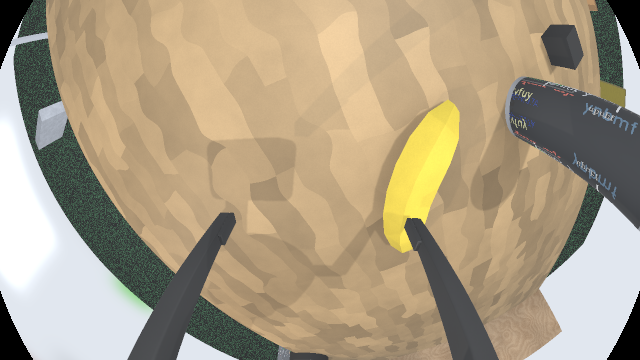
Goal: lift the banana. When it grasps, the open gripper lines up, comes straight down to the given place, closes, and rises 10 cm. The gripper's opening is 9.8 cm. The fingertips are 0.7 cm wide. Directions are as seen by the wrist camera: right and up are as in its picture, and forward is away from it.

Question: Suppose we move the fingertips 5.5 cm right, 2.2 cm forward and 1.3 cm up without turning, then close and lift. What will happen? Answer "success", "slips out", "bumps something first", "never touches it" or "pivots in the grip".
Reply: success

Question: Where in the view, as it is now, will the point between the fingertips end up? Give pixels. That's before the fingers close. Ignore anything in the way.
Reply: (401, 194)
